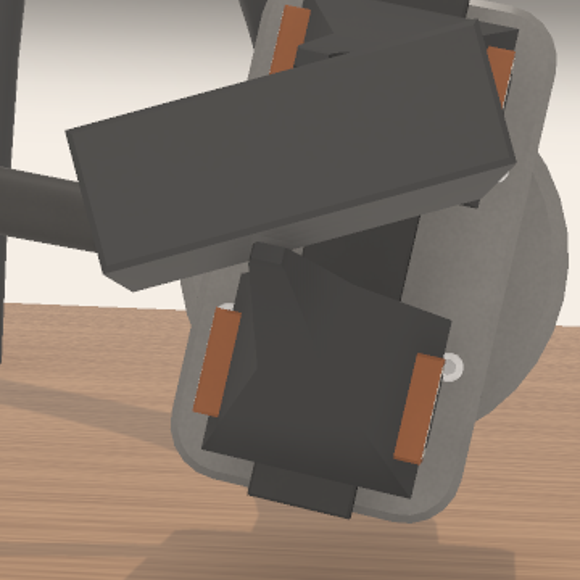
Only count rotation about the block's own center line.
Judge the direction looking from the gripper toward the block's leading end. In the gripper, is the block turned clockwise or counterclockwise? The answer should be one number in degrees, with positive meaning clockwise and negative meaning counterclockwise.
28

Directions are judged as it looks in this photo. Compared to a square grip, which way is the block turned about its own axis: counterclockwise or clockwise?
Counterclockwise

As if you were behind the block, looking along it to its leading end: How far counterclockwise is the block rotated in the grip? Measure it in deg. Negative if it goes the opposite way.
-28

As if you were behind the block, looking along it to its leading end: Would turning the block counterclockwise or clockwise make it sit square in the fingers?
Counterclockwise
